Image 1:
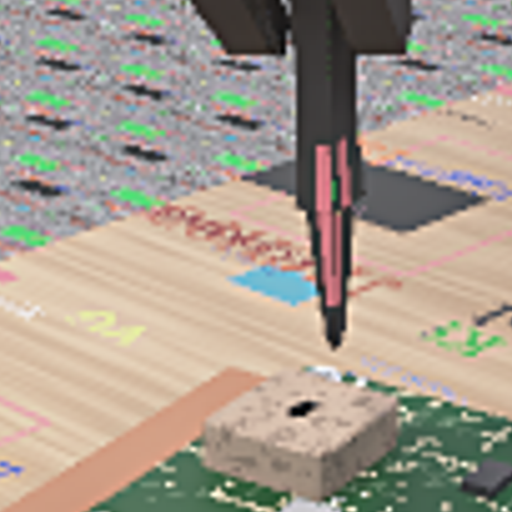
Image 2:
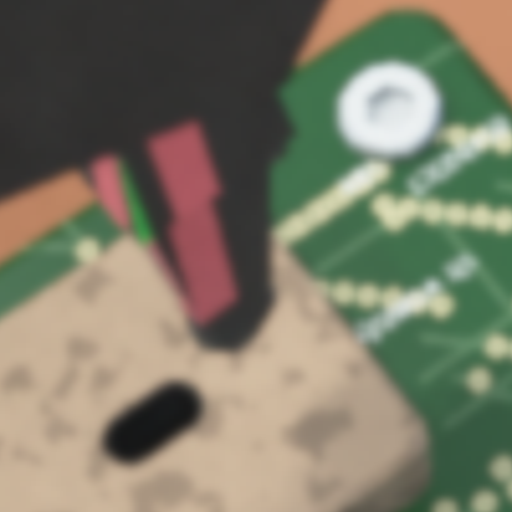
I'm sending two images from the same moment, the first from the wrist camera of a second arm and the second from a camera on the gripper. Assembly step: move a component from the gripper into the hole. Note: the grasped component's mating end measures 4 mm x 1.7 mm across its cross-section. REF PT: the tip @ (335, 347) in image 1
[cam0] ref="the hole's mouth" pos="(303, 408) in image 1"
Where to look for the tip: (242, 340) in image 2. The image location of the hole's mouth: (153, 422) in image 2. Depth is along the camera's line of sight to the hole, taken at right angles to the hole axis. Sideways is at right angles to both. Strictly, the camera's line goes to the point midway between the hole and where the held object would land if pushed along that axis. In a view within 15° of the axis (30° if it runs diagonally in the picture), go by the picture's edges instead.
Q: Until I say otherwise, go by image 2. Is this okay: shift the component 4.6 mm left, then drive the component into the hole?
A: Not yet. Tilt the component's top 5° closer to the camera, pivoting on its tip. Twist it 2° clockwise, as seen from its top. Then make that move, and push it straight in.
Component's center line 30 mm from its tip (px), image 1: (326, 89)
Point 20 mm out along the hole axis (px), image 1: (310, 246)
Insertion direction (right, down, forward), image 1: [0.01, 0.85, 0.52]
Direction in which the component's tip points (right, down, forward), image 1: [0.08, 0.88, 0.47]
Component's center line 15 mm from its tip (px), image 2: (189, 173)
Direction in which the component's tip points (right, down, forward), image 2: [-0.03, 0.55, 0.84]
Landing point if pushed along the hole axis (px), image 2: (255, 391)
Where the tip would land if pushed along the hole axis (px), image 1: (333, 398)
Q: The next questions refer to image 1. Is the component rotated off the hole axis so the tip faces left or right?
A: Right
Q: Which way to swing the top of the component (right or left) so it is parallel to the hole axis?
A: Right
